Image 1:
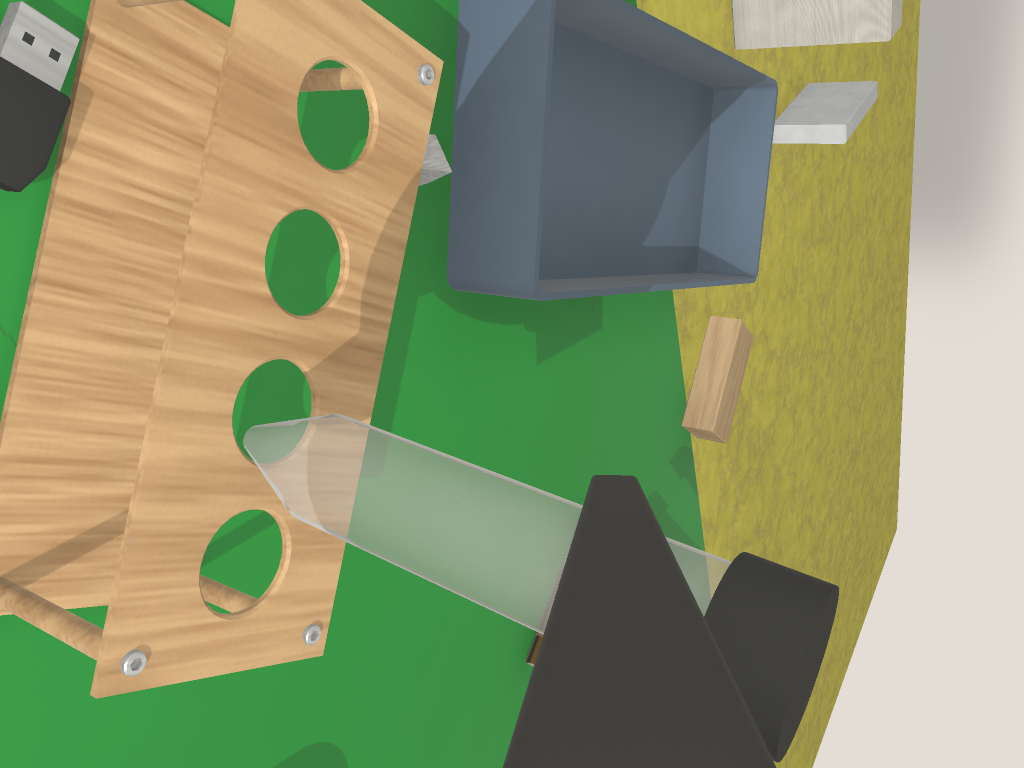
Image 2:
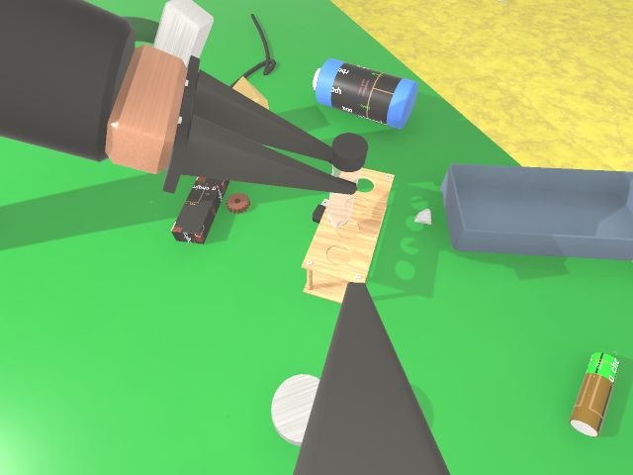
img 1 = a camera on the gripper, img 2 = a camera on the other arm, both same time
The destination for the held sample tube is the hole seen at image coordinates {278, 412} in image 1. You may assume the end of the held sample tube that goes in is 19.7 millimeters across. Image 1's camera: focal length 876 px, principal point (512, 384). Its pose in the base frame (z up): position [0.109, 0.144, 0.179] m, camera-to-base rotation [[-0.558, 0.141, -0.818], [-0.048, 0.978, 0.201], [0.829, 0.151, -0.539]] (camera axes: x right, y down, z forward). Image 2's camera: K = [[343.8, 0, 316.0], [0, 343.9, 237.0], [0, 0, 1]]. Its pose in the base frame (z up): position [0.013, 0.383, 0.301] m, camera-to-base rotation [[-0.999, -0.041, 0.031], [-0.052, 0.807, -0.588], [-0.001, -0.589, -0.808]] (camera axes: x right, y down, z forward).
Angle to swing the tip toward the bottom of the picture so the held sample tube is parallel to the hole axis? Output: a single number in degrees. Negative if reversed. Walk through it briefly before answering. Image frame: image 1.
Tip at (253, 438)
50 mm back along its center line: (474, 531)
If it were straight, that would be at (470, 497)
The difference has a component of 32.4 px toward the bottom of the picture
At about 6.48 px/mm, that's 32.4 / 6.48 = 5.0 mm
Its tail end leans asin(5.0 / 50) = 6° that way, so its tip points toward the top of the picture
=> +6
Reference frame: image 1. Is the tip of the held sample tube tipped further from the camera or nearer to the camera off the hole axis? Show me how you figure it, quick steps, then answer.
Tip at (253, 438)
50 mm back along its center line: (474, 531)
If it were straight, that would be at (470, 497)
The difference has a component of 14.2 px further from the camera
At about 3.51 px/mm, that's 14.2 / 3.51 = 4.0 mm
Its tail end leans asin(4.0 / 50) = 5° that way, so its tip points nearer to the camera
=> nearer
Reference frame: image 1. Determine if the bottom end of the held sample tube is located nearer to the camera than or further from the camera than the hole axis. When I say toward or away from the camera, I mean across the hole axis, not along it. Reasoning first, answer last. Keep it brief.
Image 1: tip at (253, 438), hole at (278, 412)
Image 2: tip at (337, 226), hole at (348, 228)
Let g be the gap along the axis, d the offset away from image 1's camera, and s the offset downward in image 1
s ≈ 5.9 mm
In image 1 it looks -3.1 mm out along the axis: 0.68 g + 0.73 d - 0.02 s = -3.1
In image 2 it looks -10.2 mm across the axis (right is positive): 0.96 d - 0.28 s = -10.2
Solving: g = 5.2 mm, d = -8.9 mm
=> nearer
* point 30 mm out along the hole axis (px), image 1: (393, 440)
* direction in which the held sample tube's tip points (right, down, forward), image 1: [-0.84, -0.26, 0.48]
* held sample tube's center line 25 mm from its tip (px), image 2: (339, 211)
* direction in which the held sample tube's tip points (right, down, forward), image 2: [-0.03, 0.48, 0.87]
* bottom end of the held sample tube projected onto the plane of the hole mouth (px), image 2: (336, 229)
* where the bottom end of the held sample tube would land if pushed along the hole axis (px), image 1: (235, 433)
